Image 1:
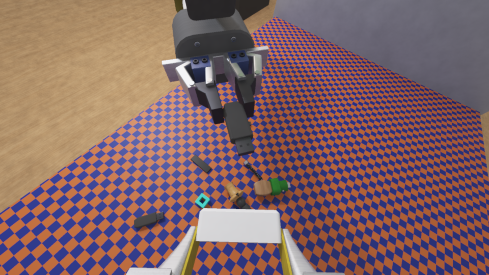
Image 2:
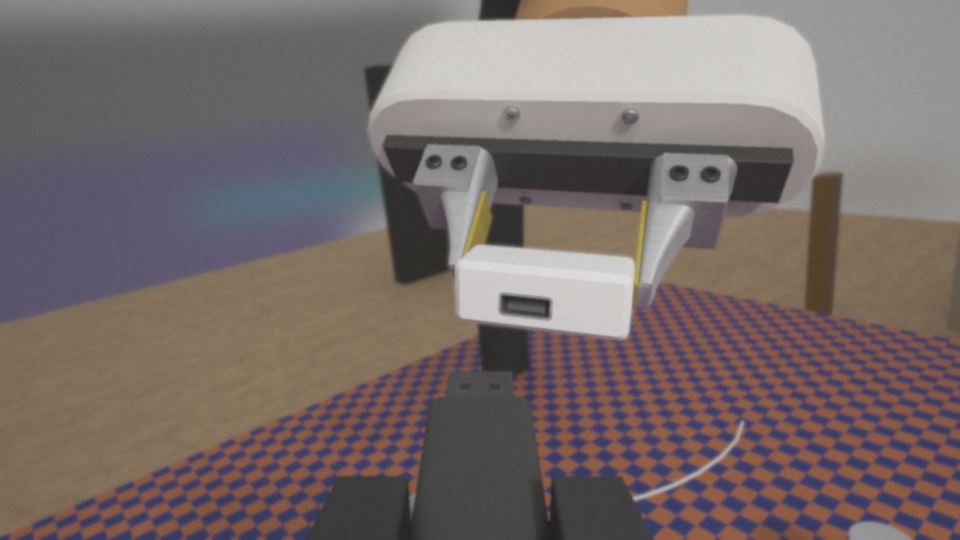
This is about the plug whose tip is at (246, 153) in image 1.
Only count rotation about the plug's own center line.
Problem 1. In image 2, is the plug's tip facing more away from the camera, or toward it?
Away
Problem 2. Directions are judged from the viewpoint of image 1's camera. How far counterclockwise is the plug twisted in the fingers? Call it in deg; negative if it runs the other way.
0
